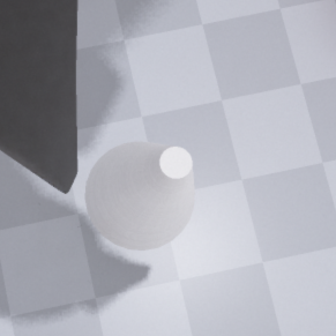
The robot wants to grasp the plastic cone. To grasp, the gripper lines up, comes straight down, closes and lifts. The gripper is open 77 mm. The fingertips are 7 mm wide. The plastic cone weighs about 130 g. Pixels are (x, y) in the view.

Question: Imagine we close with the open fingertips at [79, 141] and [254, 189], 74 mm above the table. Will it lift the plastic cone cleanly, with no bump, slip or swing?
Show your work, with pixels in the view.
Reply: Way in: clear.
The fingers overlap it by 25 mm from their tips.
Width at the pads: 24 mm
Once gripped, the pads press on it about 15° from head-on.
Weight: about 130 g
Center of mass: [147, 188], 4 mm horizontally from the middle of where it's gripped
The pads can hold that.
Answer: Yes.
